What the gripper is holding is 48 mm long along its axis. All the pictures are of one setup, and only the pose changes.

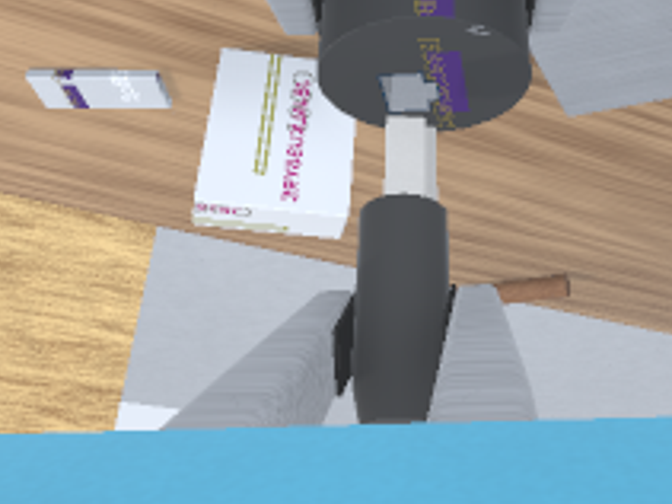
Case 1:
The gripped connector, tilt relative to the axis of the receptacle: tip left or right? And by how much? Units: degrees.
0°

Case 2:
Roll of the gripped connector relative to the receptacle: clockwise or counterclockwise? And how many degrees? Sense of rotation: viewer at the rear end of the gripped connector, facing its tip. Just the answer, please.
9° clockwise

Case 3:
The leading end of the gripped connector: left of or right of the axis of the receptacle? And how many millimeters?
0.0 mm

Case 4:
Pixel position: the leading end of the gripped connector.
(404, 132)

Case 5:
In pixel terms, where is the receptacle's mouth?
(405, 93)

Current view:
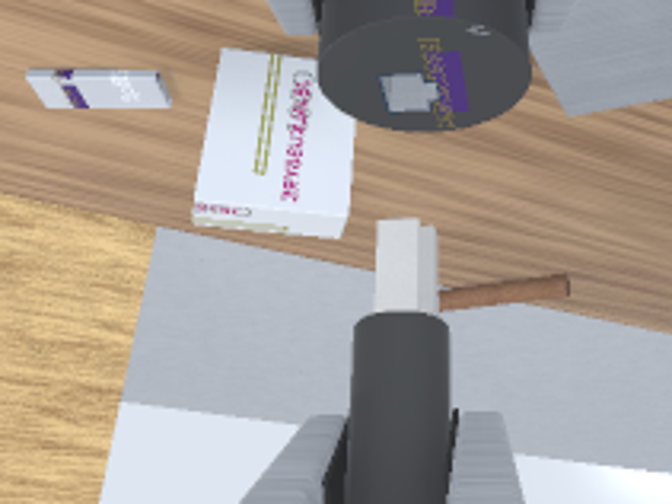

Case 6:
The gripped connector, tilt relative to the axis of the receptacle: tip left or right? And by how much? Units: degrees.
0°

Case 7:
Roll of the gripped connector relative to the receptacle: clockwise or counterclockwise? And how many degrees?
0°

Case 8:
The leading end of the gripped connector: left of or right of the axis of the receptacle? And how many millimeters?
0.0 mm

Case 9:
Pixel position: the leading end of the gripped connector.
(403, 232)

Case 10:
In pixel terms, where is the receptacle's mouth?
(405, 93)

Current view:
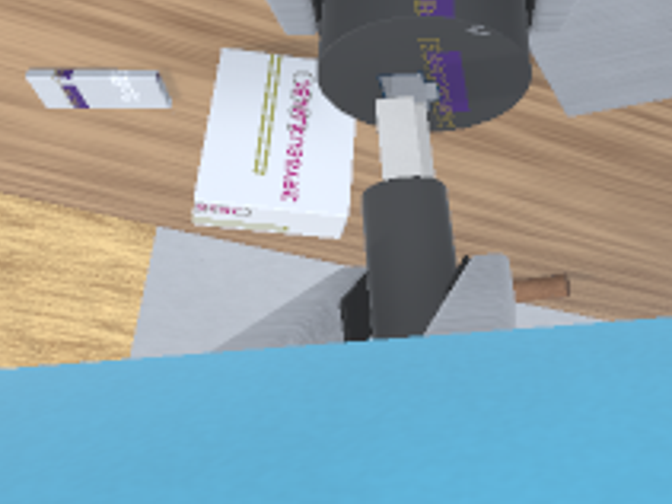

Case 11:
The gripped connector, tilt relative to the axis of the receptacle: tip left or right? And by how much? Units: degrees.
7° left

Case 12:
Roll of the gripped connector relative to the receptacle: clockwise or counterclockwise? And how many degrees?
7° clockwise

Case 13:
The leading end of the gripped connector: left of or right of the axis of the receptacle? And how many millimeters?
1.9 mm left

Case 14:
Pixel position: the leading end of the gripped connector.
(394, 110)

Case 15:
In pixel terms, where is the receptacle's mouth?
(405, 93)

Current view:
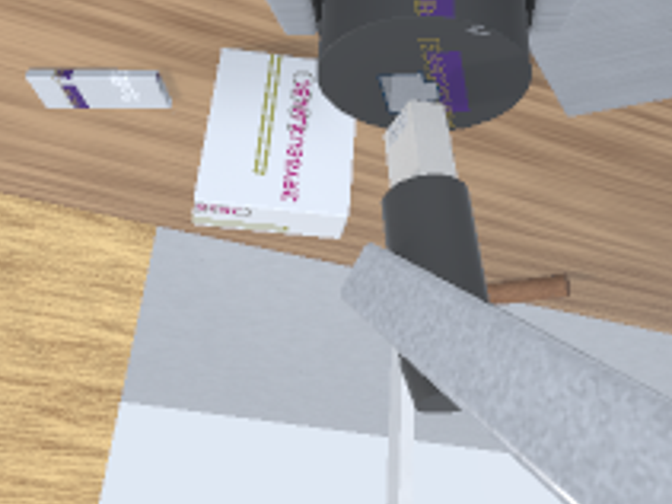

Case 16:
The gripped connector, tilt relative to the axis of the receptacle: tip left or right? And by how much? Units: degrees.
8° left

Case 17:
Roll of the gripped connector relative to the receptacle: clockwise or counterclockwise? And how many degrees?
32° clockwise

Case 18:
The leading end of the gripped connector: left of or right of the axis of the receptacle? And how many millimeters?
1.5 mm right

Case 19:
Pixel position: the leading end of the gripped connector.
(413, 118)

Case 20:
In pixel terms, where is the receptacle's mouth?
(405, 93)

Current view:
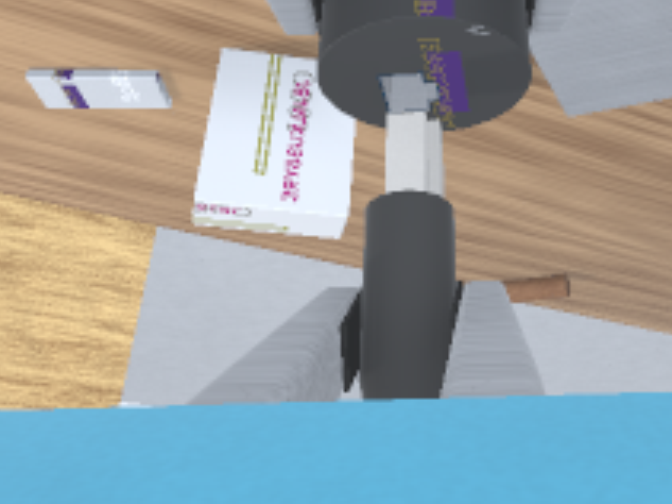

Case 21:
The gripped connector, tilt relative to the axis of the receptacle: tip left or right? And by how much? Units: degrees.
0°

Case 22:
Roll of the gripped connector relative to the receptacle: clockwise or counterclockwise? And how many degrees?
0°

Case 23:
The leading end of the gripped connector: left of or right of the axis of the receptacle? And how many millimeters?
1.0 mm right

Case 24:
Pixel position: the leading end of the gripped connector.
(410, 127)

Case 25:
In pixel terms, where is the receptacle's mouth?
(405, 93)

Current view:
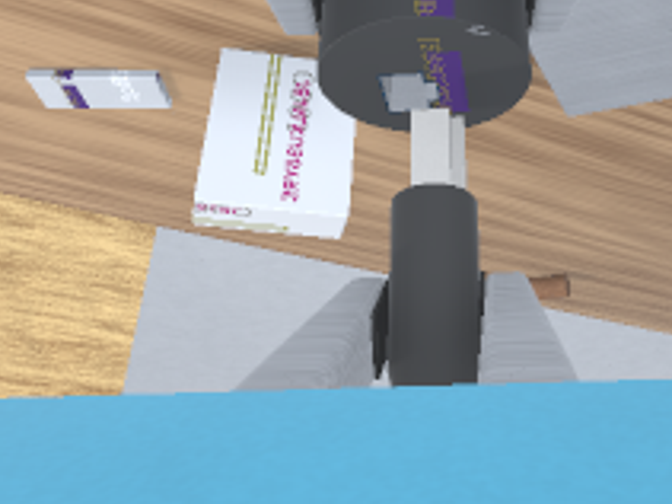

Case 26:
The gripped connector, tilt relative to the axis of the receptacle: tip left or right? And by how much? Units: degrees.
0°

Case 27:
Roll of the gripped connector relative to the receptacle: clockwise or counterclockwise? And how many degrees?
0°

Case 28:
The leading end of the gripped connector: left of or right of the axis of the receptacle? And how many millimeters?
5.2 mm right

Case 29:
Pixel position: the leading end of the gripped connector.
(433, 124)

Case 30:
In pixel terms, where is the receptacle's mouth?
(405, 93)

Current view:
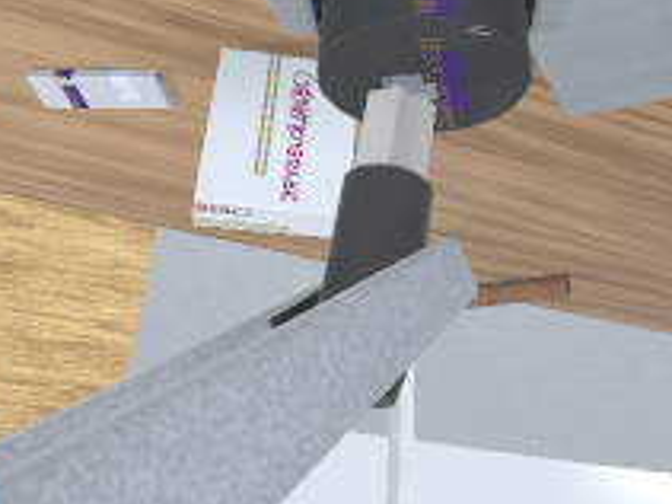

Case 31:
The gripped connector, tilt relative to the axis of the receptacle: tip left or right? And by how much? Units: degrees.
7° right

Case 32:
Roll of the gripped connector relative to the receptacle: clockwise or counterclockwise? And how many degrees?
23° counterclockwise

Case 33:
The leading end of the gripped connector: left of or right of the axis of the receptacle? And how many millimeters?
0.5 mm left

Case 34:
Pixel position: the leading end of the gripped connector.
(402, 104)

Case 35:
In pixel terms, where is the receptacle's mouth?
(405, 93)

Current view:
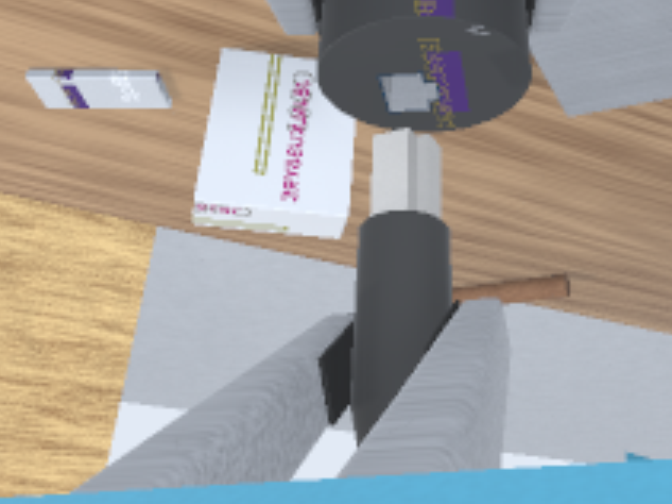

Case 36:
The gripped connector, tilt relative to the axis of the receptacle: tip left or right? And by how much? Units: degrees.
0°

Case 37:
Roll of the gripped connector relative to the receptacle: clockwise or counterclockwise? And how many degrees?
18° counterclockwise

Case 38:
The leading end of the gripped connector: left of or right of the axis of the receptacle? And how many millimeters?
0.2 mm right

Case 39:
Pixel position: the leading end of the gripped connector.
(405, 145)

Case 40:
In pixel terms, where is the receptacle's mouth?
(405, 93)
